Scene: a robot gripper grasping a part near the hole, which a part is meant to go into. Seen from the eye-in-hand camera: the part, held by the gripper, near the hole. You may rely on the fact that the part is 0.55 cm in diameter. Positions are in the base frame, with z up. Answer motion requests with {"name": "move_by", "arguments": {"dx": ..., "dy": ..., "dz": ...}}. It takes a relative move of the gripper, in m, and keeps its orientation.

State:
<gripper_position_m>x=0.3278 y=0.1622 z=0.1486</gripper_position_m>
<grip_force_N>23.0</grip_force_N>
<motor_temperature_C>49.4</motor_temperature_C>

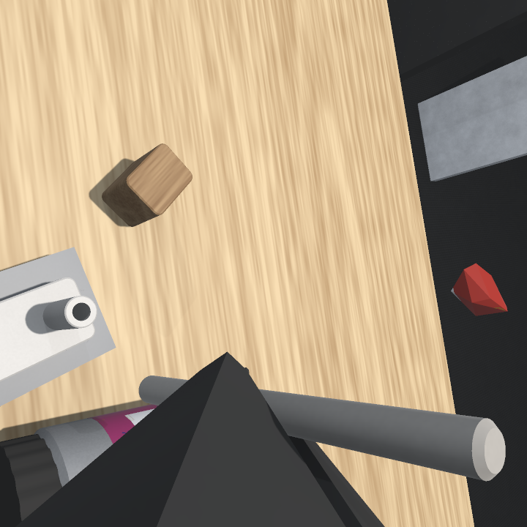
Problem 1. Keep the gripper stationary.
{"name": "move_by", "arguments": {"dx": 0.0000, "dy": 0.0000, "dz": 0.0000}}
